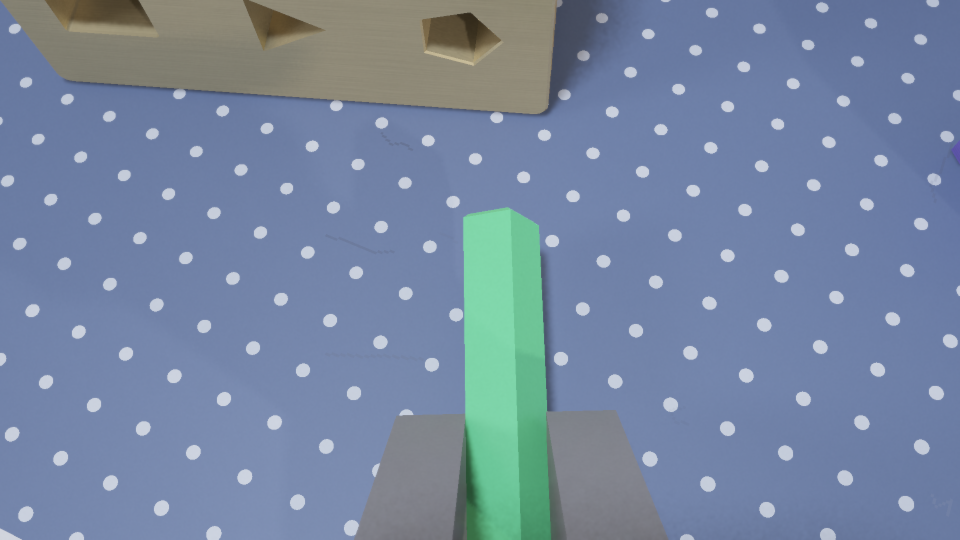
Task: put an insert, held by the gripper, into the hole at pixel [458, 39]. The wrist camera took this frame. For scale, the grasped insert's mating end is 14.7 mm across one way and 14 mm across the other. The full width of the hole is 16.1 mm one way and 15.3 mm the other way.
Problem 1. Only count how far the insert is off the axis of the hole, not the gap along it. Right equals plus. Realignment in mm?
-11.7 mm

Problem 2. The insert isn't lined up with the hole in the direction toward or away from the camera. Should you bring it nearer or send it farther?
Nearer

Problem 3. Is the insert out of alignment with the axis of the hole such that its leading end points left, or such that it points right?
Left
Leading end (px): (497, 221)
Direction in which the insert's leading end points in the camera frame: [-0.02, -0.92, 0.38]

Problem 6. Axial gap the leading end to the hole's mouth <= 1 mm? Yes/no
No
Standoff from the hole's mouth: 35.2 mm
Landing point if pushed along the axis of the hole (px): (514, 66)
